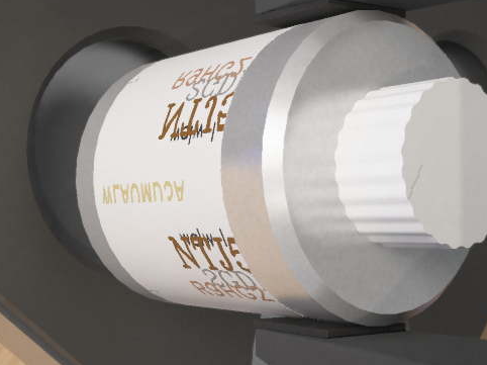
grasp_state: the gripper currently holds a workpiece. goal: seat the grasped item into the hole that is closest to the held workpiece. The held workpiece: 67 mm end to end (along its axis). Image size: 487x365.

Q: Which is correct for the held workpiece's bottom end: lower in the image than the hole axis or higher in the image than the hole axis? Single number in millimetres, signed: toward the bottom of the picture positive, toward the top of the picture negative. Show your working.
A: Leading end at [174, 181], hole at [139, 153]
Gap along the axis ≈ 10.9 mm
Pushed straight in, it lands at [143, 183]
Its miss has a component of 29.7 px toward the bottom of the picture
Scale that way ≈ 4.74 px/mm
Offset = 29.7 / 4.74 = 6.3 mm
Answer: 6.3

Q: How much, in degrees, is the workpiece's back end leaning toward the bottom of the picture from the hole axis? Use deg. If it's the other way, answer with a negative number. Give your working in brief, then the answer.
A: Leading end at [174, 181]
50 mm back along its center line: [365, 169]
If it were straight, that would be at [363, 173]
The difference has a component of 4.0 px toward the top of the picture
At about 6.41 px/mm, that's 4.0 / 6.41 = 0.6 mm
Its back end leans asin(0.6 / 50) = 1° that way, so its leading end points toward the bottom of the picture
Answer: -1

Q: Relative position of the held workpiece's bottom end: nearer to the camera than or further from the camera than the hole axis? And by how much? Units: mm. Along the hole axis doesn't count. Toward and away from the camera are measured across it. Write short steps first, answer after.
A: Leading end at [174, 181], hole at [139, 153]
Gap along the axis ≈ 10.9 mm
Pushed straight in, it lands at [143, 183]
Its miss has a component of 1.7 px further from the camera
Scale that way ≈ 3.92 px/mm
Offset = 1.7 / 3.92 = 0.4 mm
Answer: 0.4 mm further

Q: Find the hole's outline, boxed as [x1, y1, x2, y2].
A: [35, 36, 231, 271]

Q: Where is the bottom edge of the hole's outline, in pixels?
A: [147, 270]

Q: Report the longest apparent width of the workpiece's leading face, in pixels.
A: 219

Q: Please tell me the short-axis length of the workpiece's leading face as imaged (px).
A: 176

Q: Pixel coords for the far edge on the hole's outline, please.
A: [231, 148]

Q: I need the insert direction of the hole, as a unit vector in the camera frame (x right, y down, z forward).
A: [-0.52, 0.00, 0.86]

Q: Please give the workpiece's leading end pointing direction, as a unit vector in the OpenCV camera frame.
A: [-0.52, 0.01, 0.85]

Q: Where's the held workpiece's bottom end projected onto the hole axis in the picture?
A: [170, 150]
